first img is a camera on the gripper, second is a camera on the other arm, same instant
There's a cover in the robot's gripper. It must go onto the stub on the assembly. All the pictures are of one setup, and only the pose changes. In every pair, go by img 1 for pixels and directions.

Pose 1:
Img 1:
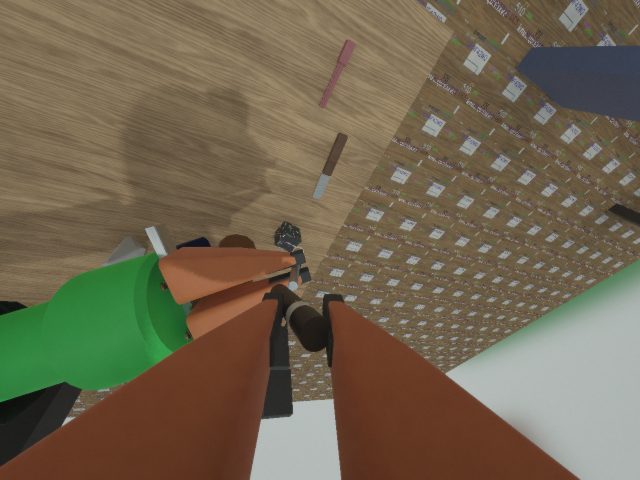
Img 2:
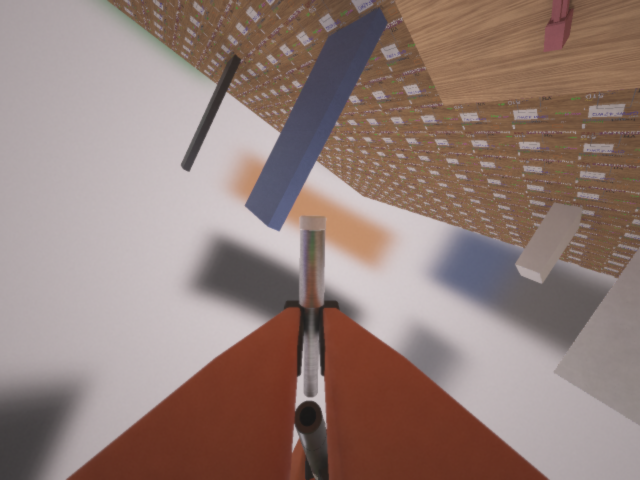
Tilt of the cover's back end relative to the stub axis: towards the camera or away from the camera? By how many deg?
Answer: 18° towards
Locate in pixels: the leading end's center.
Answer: (279, 293)

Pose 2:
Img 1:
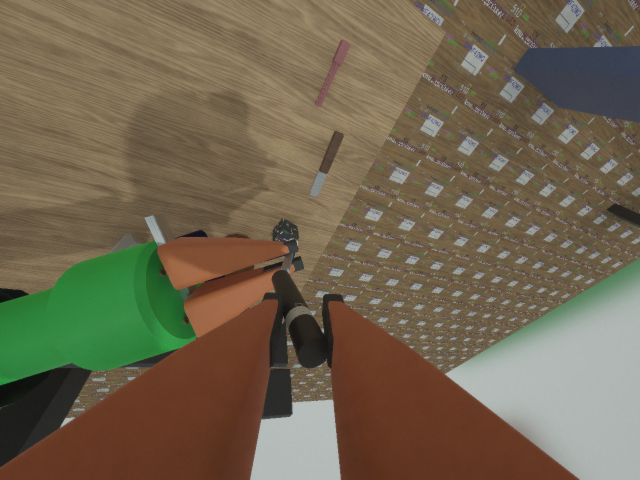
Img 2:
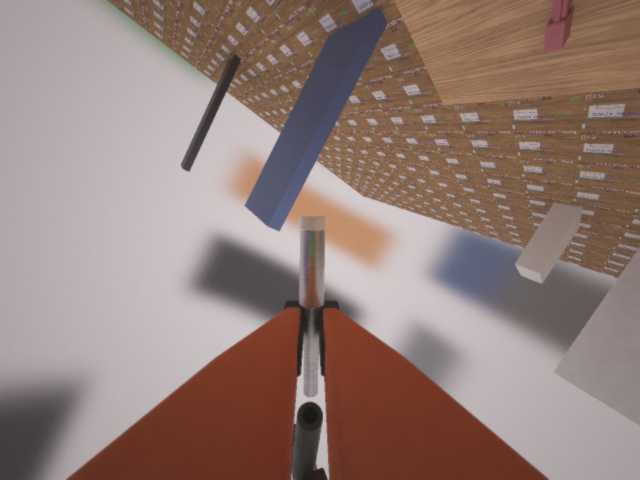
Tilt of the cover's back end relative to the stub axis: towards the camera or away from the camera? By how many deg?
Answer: 5° towards
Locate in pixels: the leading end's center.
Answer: (280, 278)

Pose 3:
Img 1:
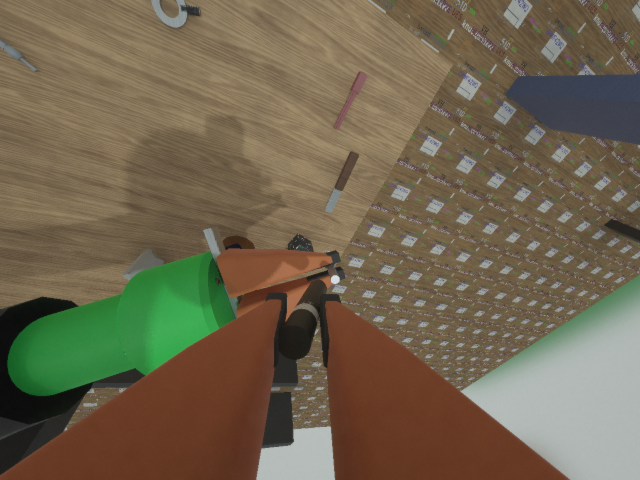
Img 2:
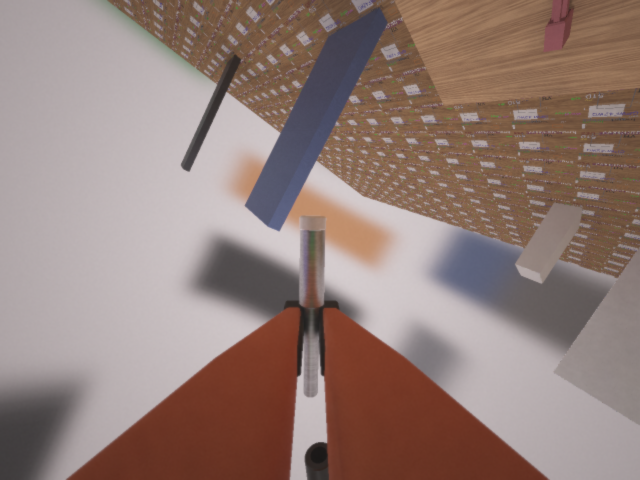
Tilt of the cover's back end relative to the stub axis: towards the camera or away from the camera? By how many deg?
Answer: 8° towards
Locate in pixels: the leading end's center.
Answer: (317, 288)

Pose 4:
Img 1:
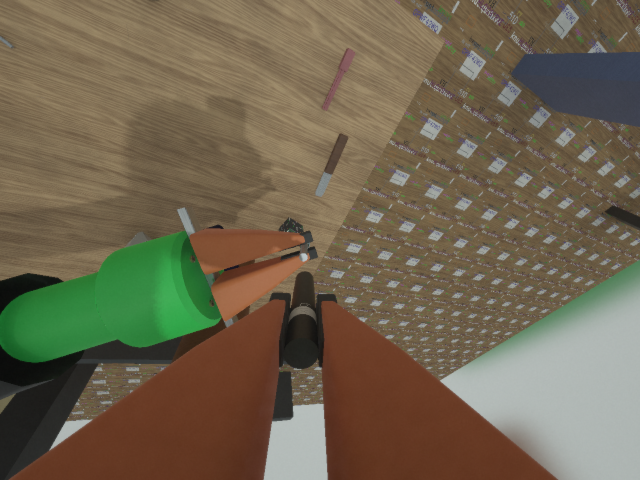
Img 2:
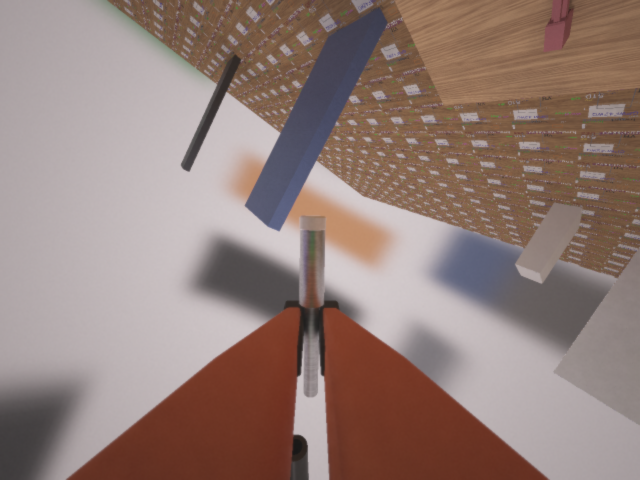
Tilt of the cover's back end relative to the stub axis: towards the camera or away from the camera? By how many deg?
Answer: 2° towards
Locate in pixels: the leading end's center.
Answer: (304, 279)
